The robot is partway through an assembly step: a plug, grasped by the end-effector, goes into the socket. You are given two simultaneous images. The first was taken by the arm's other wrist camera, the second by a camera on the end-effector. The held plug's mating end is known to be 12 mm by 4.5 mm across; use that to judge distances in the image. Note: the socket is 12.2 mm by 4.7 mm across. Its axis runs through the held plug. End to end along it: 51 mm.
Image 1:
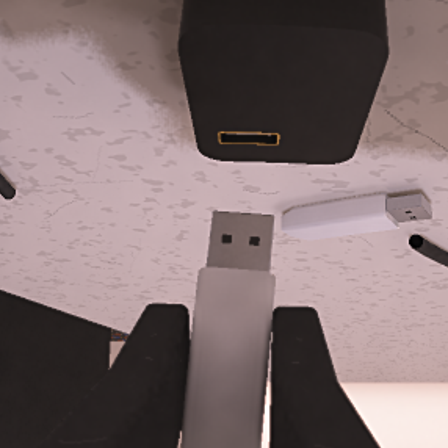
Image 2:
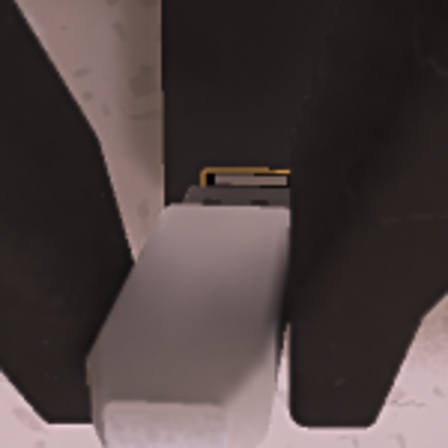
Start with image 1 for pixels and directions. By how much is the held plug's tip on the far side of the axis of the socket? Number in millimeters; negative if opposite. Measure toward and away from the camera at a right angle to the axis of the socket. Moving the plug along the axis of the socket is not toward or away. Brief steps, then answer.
Image 1: tip at [243, 216], socket at [248, 138]
Image 2: tip at [241, 204], socket at [250, 188]
Let g be the gap along the axis, d the offset away from image 1's camera, and s the offset to the right in image 1
s ≈ -0.3 mm
In image 1 it looks 15.4 mm out along the axis: 0.88 g + 0.47 d = 15.4
In image 2 it looks 2.0 mm out along the axis: 0.35 g + 0.93 d - 0.08 s = 2.0
Solving: g = 20.5 mm, d = -5.6 mm
=> -5.6
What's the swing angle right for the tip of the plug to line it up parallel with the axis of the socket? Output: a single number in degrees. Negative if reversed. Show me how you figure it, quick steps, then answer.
Tip at [243, 216]
30 mm back along its center line: [228, 368]
If it were straight, that would be at [238, 369]
The difference has a component of 9.7 px left
At about 5.4 px/mm, that's 9.7 / 5.4 = 1.8 mm
Its back end leans asin(1.8 / 30) = 3° that way, so its tip points right
=> -3
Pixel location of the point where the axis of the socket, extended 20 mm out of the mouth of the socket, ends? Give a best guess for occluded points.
[245, 224]
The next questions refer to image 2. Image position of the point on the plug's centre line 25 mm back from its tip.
[212, 293]
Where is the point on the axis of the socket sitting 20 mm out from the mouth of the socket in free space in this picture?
[242, 247]
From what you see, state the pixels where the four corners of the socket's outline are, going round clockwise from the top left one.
[204, 170], [297, 172], [296, 206], [204, 204]
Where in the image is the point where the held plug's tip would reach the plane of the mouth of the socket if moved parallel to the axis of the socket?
[250, 149]
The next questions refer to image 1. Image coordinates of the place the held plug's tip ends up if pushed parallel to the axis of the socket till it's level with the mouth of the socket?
[248, 125]
